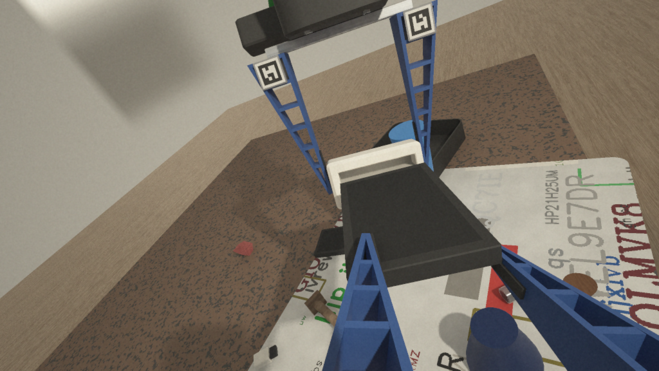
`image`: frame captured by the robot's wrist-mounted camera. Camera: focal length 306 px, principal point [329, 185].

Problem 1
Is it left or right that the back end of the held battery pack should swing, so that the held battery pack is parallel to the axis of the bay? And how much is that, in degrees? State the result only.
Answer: 1° left

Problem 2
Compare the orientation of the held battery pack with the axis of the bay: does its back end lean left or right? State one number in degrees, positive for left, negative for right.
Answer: -1

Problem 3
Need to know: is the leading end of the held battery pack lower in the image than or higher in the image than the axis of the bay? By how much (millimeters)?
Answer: 0.9 mm lower

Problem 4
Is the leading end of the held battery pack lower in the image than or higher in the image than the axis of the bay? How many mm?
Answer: 0.9 mm lower

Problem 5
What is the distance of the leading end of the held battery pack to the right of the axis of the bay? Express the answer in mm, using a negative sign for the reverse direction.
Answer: 0.7

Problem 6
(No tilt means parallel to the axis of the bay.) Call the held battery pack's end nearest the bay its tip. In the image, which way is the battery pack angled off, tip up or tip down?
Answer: Tip up

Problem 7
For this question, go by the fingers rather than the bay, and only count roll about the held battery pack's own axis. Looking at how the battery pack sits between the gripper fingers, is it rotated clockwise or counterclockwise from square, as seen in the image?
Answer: Counterclockwise

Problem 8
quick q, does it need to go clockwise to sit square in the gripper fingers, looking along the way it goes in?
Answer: yes
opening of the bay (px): [377, 169]
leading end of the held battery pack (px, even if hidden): [382, 178]
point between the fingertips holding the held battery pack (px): [422, 238]
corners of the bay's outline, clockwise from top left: [338, 173], [414, 154], [417, 166], [341, 184]
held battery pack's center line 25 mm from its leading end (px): [389, 194]
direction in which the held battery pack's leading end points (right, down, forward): [0.01, -0.37, 0.93]

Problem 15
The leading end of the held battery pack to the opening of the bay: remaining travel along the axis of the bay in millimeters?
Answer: Hard to tell from nearly end-on: probably 10 to 33 mm. A look from the side would help.
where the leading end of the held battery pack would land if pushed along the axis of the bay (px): [378, 171]
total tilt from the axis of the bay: 7°
